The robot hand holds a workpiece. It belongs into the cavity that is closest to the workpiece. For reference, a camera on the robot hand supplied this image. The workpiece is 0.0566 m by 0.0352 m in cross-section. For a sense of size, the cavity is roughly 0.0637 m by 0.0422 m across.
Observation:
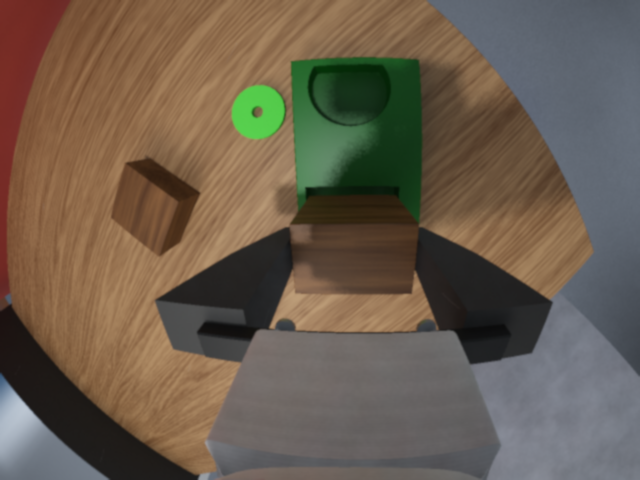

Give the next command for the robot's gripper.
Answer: It's lined up and straight, so guide it straight in.
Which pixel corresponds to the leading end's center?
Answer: [352, 220]
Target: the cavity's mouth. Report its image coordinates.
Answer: [352, 216]
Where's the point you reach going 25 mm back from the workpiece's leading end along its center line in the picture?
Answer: [353, 232]
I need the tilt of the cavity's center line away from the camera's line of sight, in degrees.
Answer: 15
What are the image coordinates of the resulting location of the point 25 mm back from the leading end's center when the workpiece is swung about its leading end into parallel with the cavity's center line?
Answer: [353, 232]
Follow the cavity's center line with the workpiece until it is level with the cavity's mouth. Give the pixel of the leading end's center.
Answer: [352, 218]
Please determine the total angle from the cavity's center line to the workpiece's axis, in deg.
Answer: 0
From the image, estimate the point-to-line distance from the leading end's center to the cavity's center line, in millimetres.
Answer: 1.7
